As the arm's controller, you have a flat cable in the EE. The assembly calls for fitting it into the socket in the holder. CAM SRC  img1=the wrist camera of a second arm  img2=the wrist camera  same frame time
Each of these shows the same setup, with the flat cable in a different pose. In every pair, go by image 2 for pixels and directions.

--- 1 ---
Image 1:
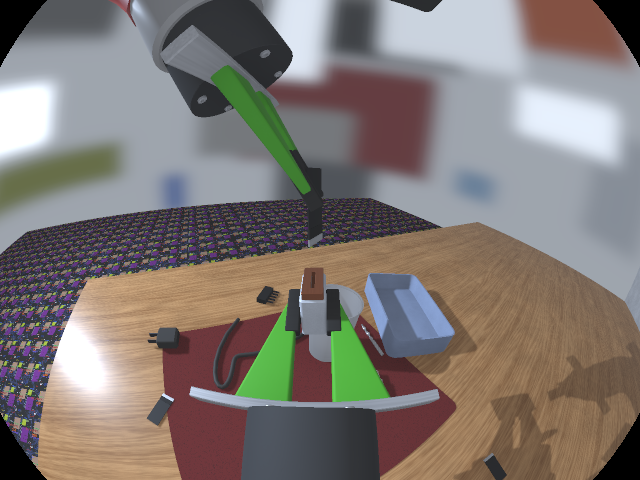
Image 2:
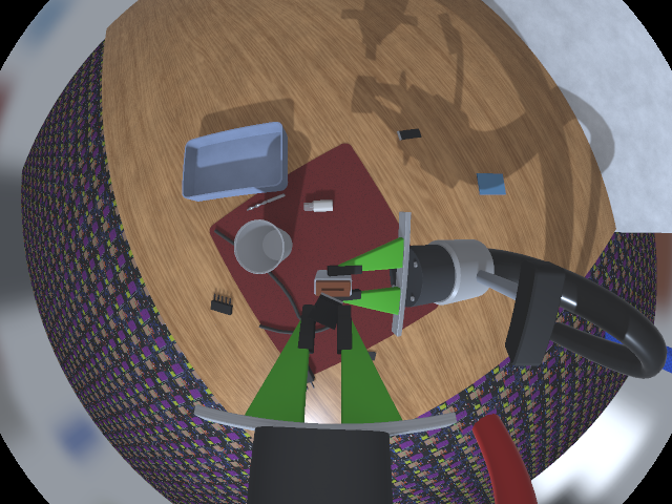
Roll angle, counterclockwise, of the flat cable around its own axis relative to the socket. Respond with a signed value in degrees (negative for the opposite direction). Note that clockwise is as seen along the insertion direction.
-23.0

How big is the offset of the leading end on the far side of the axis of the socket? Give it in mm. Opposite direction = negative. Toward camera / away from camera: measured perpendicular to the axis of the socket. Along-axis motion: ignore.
-2.3

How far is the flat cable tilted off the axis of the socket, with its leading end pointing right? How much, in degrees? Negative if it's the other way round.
+7.2
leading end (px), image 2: (332, 297)
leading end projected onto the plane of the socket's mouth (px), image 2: (332, 286)

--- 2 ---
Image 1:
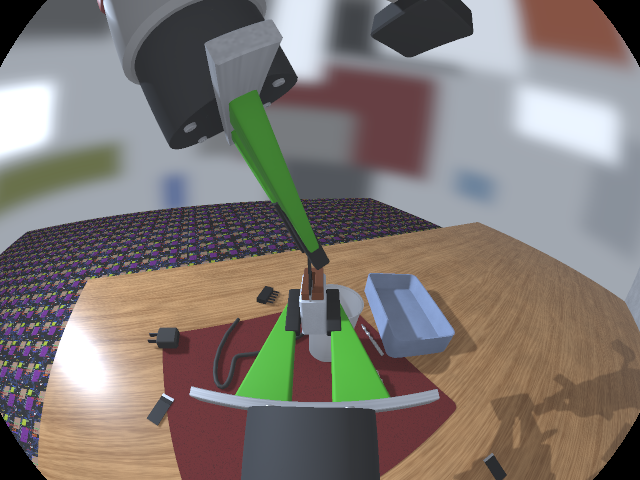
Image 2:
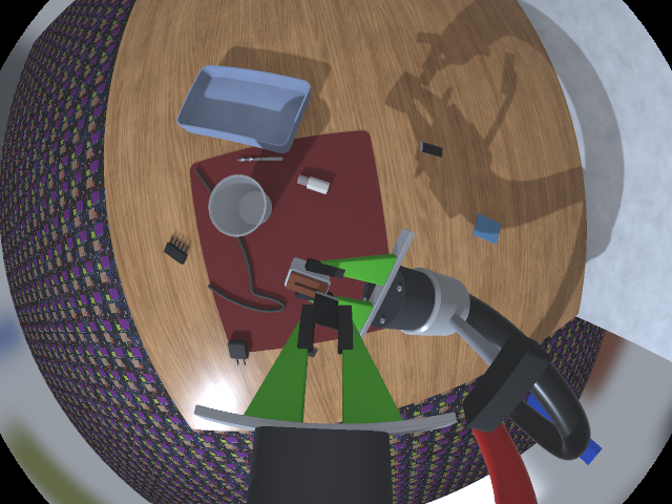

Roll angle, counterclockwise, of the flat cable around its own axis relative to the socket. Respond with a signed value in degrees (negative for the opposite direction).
+0.3

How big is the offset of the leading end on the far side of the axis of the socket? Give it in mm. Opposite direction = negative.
+5.9

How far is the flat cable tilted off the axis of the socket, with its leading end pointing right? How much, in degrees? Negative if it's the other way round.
+4.6
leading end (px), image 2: (327, 295)
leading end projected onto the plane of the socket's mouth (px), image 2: (327, 294)

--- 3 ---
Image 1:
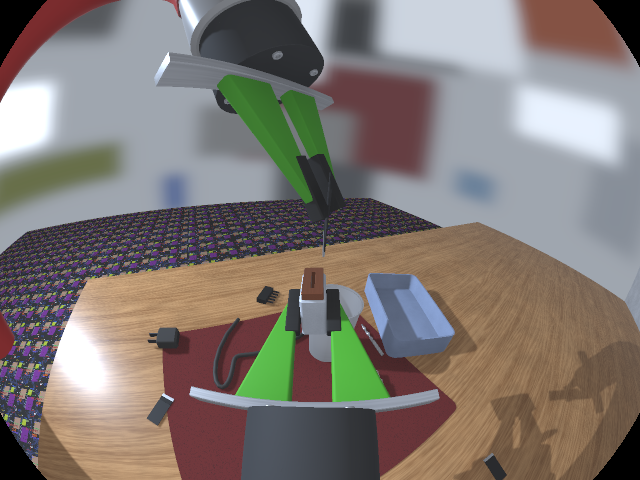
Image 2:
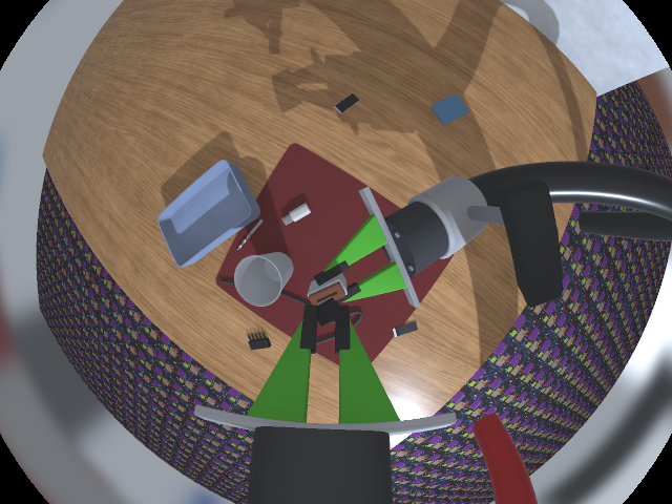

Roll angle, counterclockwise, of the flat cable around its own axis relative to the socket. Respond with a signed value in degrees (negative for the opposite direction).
+0.3

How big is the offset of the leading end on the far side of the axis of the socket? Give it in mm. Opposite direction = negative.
-5.6

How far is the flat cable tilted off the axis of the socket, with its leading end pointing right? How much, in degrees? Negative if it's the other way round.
-12.5
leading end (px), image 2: (321, 302)
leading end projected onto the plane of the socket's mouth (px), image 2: (322, 290)

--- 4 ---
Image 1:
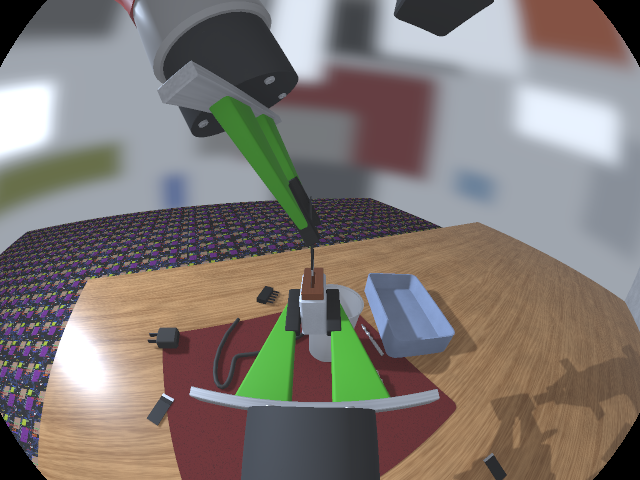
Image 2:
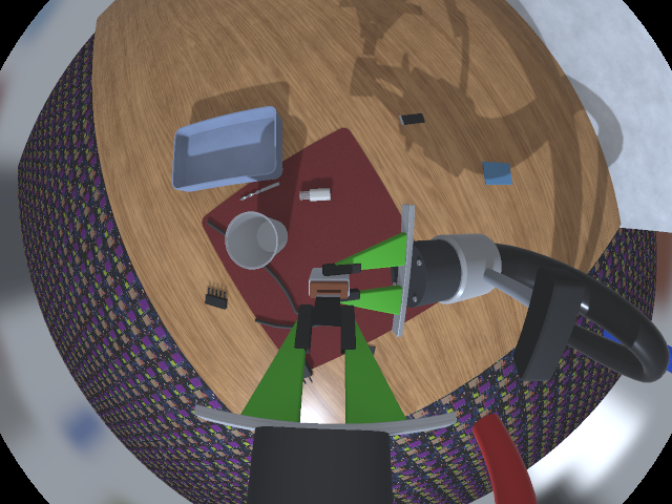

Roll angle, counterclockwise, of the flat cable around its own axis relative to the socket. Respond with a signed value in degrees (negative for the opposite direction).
0.0

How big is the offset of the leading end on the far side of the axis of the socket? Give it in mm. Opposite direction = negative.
-0.1

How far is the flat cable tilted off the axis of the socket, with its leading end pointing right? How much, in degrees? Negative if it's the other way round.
+0.1
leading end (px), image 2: (328, 295)
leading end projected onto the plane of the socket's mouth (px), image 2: (328, 291)

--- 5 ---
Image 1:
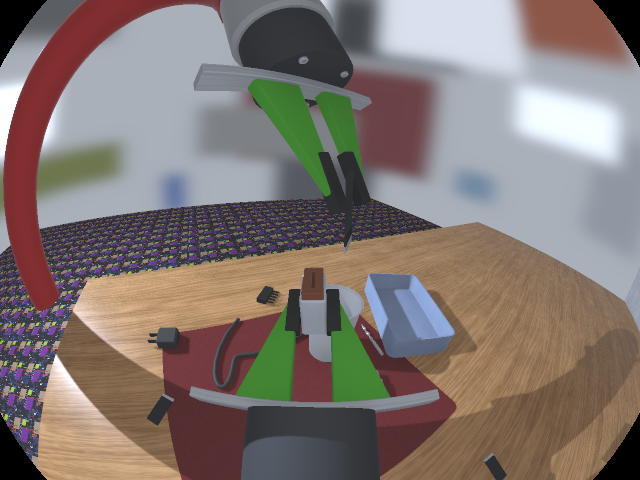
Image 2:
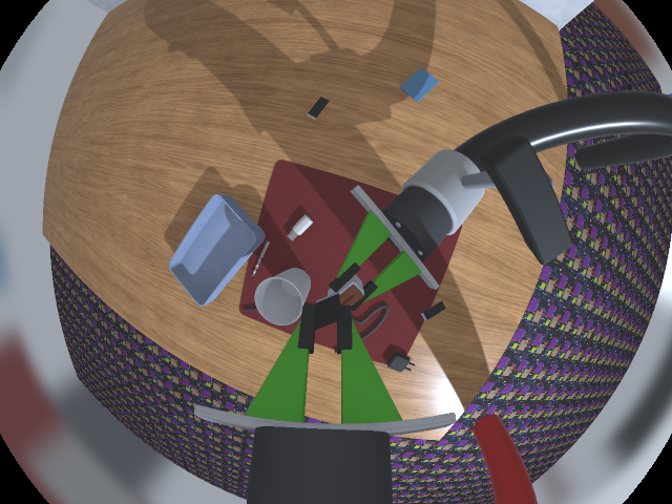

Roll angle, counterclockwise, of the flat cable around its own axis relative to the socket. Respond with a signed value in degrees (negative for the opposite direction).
-17.7

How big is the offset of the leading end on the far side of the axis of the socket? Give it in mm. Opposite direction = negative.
-15.4

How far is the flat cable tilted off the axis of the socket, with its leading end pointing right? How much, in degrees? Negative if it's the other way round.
-2.7
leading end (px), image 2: (327, 296)
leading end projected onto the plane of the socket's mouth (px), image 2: (329, 285)

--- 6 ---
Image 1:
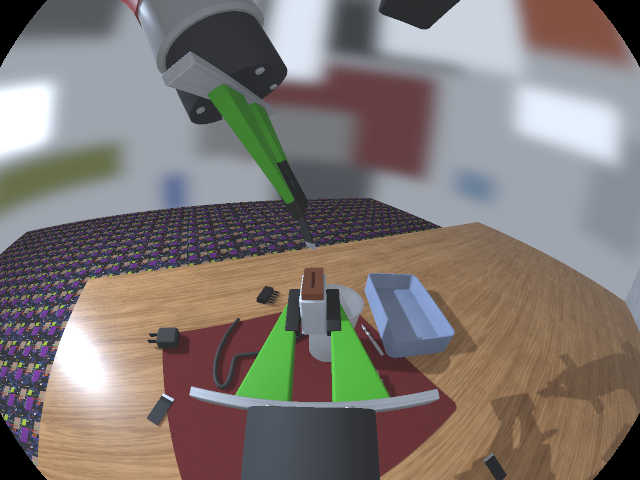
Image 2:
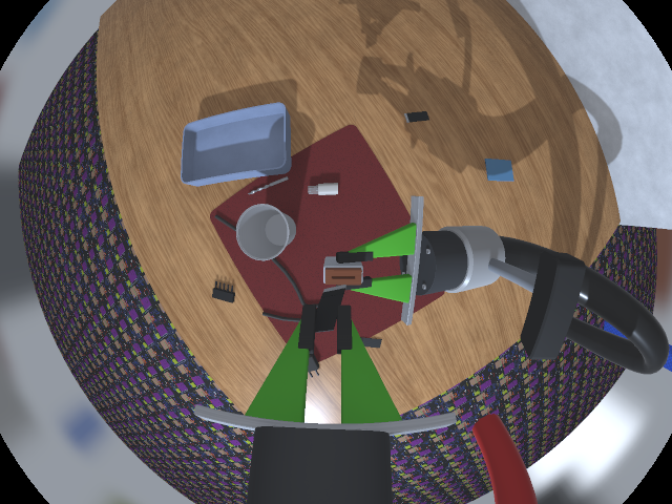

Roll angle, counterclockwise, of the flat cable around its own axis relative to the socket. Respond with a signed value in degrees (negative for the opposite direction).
+22.3

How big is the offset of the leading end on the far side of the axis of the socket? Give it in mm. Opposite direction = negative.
+0.5

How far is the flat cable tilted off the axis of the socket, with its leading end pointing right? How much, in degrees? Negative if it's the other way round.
+11.6
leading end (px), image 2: (335, 287)
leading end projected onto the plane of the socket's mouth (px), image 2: (335, 278)
